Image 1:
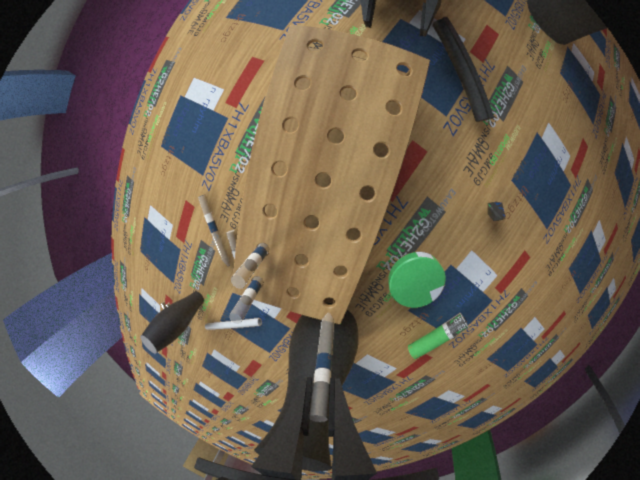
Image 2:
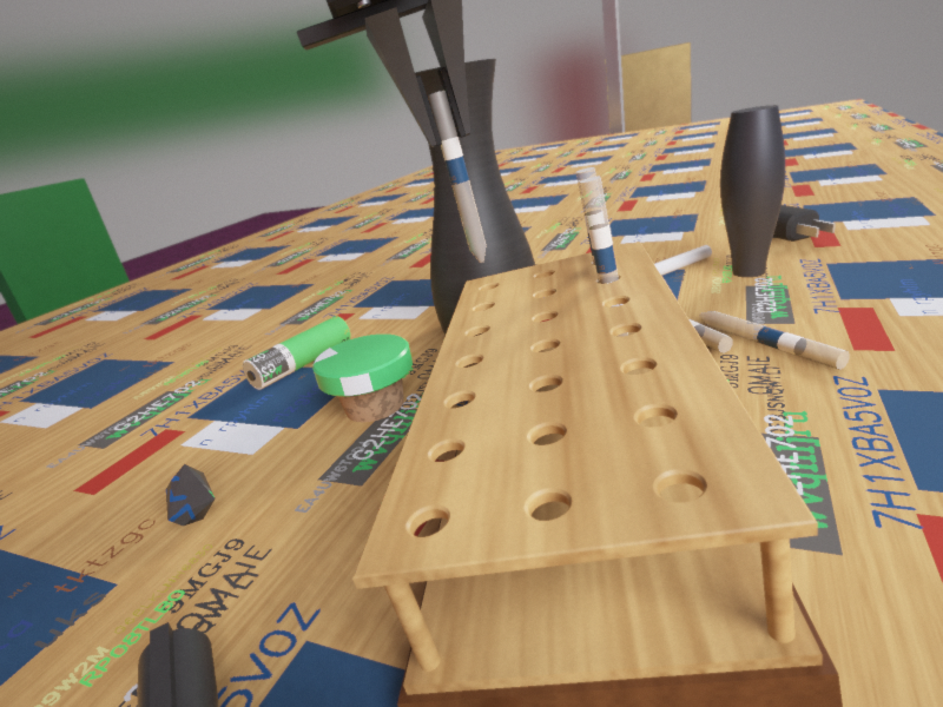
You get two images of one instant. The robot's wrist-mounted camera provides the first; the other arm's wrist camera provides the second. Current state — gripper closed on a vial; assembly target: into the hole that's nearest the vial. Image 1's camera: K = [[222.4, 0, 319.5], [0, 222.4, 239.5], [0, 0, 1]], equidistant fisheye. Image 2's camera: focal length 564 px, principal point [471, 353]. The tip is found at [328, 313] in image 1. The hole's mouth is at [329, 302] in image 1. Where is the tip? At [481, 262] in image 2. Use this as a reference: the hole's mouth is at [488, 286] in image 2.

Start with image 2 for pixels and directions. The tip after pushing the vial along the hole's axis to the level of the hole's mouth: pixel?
[488, 286]

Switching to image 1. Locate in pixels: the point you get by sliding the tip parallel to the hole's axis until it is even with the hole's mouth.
[329, 302]

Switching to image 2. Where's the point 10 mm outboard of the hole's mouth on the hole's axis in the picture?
[483, 267]

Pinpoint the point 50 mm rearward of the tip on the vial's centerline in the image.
[452, 154]

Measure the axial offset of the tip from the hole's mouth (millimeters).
13 mm

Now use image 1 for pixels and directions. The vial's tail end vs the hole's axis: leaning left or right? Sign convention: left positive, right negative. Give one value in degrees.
+0.3

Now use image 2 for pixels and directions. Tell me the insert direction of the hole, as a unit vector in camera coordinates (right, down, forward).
[0.27, 0.88, 0.39]

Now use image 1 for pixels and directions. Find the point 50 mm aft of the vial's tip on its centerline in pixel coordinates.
[322, 374]

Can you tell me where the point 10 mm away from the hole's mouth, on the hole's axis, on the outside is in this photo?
[328, 311]

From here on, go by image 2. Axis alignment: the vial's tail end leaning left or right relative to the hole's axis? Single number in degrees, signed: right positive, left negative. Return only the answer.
+0.2

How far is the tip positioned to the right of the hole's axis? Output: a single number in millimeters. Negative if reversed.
0
